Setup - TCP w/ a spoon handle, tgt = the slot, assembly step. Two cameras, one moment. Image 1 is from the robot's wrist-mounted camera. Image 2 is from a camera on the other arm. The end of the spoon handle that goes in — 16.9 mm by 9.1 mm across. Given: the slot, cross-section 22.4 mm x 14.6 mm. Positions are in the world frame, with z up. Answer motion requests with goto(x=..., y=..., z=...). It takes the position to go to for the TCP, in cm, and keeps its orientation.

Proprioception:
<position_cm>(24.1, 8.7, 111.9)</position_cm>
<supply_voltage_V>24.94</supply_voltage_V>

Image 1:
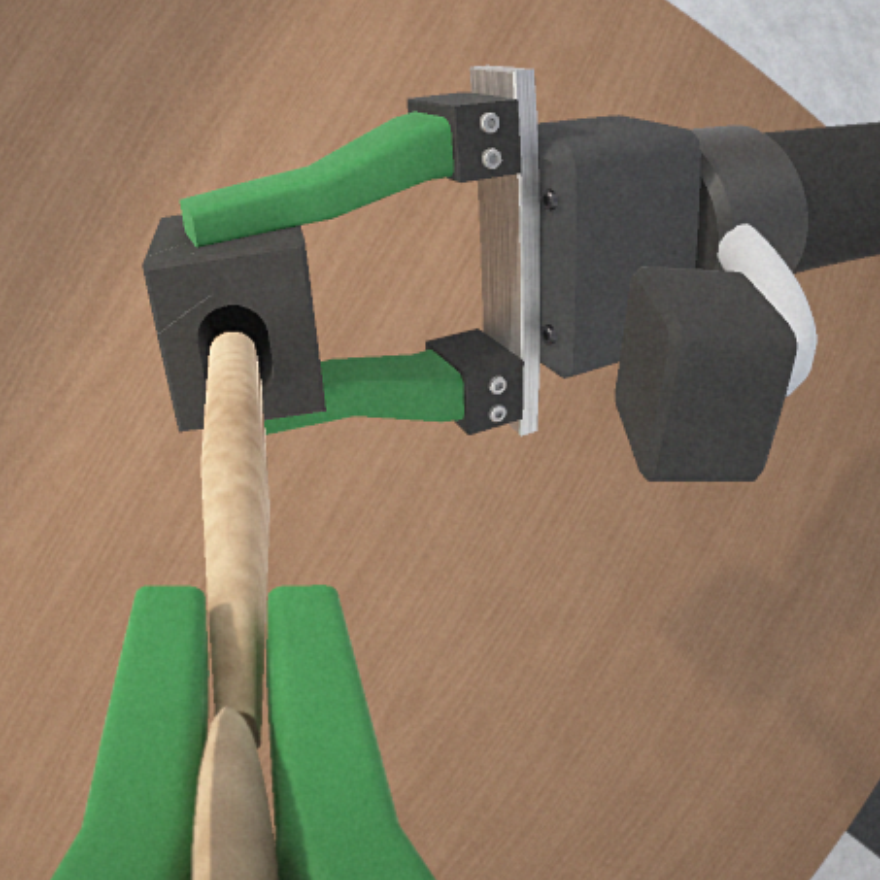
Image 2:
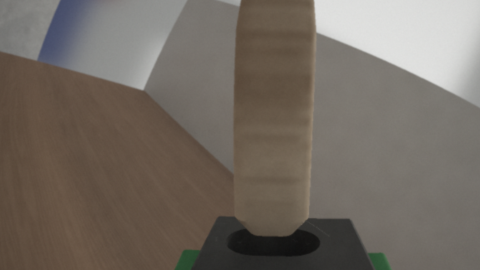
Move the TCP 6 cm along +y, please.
goto(x=24.1, y=14.7, z=111.9)

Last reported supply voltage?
24.94 V
